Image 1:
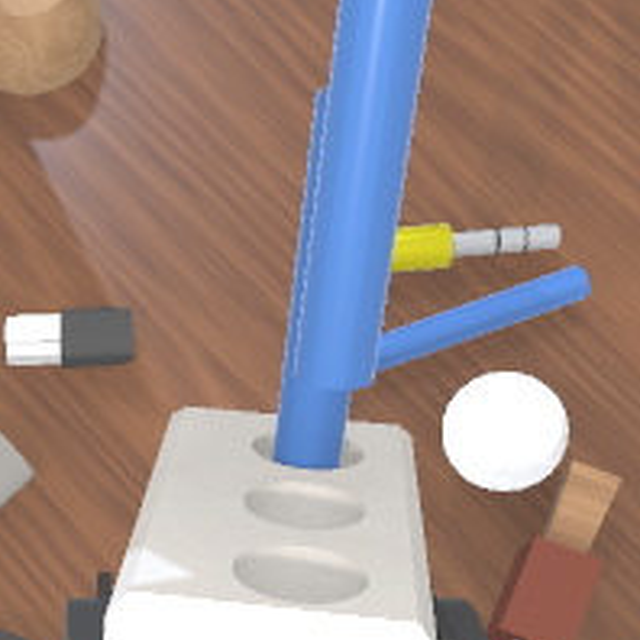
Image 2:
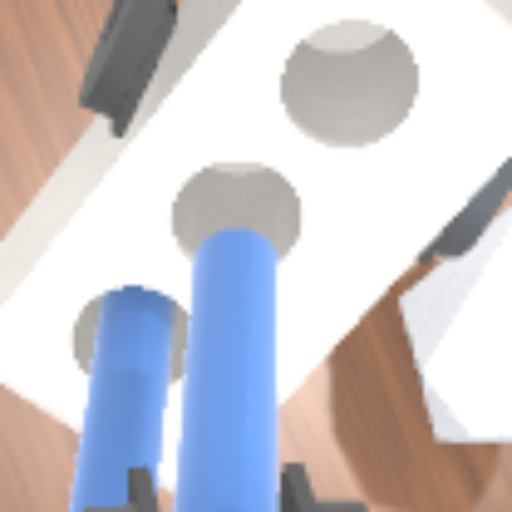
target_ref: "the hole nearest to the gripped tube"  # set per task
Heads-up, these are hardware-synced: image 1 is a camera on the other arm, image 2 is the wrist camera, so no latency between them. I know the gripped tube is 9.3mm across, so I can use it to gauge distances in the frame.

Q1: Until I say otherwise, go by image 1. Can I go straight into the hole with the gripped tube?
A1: Yes. It's lined up and straight, so guide it straight in.
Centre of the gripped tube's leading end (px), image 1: (333, 377)
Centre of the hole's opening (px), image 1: (304, 505)
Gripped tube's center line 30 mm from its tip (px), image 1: (371, 102)
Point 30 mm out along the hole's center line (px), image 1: (337, 261)
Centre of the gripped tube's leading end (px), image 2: (235, 267)
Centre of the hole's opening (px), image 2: (236, 219)
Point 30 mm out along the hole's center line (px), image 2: (230, 342)
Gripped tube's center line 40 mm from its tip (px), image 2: (227, 458)
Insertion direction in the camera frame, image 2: [0.17, -0.57, 0.81]
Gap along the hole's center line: 17.2 mm
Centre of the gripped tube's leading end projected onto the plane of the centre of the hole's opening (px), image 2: (238, 200)
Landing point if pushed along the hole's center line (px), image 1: (314, 512)

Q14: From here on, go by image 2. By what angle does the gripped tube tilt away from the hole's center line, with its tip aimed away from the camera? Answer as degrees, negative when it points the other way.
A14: 0

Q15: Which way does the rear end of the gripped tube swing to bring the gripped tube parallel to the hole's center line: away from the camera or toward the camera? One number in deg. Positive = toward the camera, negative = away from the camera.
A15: 0
